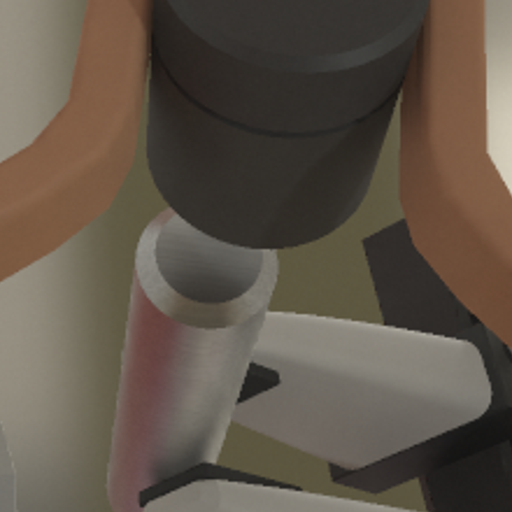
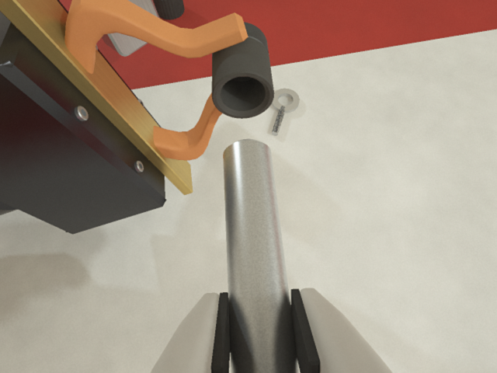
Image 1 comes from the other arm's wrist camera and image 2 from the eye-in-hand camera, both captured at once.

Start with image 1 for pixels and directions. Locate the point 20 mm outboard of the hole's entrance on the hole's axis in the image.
[241, 247]
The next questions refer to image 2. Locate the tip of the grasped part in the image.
[246, 149]
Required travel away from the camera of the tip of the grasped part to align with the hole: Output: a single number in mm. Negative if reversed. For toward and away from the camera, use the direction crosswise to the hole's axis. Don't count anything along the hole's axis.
-3.6
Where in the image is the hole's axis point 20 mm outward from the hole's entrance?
[246, 141]
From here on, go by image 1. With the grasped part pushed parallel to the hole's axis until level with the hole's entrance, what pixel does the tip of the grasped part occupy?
[223, 152]
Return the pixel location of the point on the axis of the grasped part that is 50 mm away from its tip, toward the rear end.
[171, 418]
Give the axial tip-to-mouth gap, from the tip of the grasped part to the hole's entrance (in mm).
20.6 mm
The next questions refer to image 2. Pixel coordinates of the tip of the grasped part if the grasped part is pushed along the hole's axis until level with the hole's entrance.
[243, 105]
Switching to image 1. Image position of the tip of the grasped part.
[209, 253]
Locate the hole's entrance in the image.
[260, 149]
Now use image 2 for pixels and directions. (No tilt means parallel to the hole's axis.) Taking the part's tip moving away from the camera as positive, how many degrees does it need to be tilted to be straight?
2°
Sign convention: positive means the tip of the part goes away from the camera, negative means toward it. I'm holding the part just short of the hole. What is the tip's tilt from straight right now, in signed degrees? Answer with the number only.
-2
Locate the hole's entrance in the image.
[243, 97]
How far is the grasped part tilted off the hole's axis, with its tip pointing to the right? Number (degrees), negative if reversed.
-1
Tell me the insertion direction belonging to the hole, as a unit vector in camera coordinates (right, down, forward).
[-0.06, -0.86, 0.51]
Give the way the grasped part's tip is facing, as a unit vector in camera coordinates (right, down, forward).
[-0.07, -0.88, 0.47]
